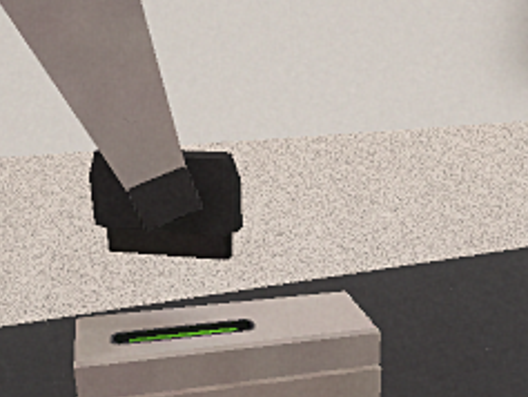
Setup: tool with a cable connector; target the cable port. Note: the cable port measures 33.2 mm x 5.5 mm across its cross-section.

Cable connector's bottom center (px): (170, 253)
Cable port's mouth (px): (184, 331)
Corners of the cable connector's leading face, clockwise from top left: (106, 251), (115, 245), (234, 254), (228, 260)
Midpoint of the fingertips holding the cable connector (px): (169, 205)
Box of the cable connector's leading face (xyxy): [106, 245, 234, 260]
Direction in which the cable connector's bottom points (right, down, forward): [-0.01, 0.91, 0.41]
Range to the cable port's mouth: 17.9 cm
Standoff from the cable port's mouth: 15.1 mm
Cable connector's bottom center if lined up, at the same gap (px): (179, 273)
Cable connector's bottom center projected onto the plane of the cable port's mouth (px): (174, 307)
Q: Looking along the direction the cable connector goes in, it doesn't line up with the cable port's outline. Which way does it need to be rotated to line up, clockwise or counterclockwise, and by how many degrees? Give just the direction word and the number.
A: counterclockwise 27
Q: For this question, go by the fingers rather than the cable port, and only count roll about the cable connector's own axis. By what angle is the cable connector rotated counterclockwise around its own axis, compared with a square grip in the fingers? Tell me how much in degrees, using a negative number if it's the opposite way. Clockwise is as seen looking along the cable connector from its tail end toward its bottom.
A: -27
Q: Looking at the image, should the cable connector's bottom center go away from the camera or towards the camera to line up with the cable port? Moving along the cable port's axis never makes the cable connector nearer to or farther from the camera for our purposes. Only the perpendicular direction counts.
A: Towards
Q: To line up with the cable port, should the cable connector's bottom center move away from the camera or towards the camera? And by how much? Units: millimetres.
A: Towards, 15.4 mm
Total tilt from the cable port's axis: 0 deg
